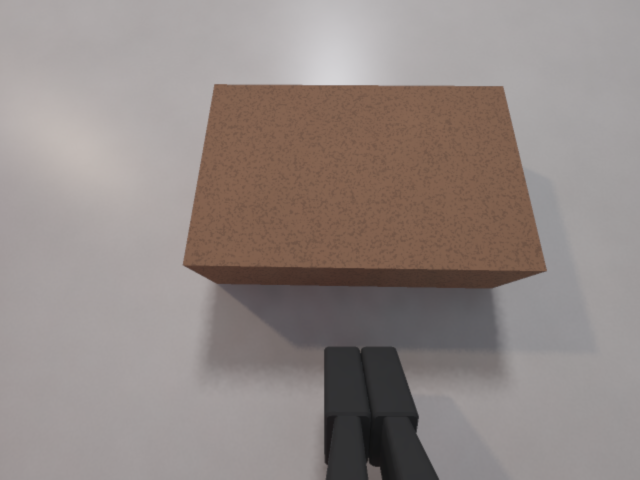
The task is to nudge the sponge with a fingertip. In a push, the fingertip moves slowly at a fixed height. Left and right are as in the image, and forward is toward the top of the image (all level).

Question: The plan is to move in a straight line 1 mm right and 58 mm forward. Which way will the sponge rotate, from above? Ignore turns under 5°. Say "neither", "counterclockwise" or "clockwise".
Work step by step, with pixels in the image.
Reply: The push goes from (359, 369) to (353, 184).
In the image, it goes mostly up.
The center of mass is at (355, 188).
The push's line passes through the center of mass.
Pushing up, through the center of mass, slides it with almost no turn.
Answer: neither

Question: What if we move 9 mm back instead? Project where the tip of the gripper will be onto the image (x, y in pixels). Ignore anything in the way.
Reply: (360, 405)

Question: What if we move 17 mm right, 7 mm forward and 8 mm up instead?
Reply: (425, 341)

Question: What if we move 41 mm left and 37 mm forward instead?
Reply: (224, 242)
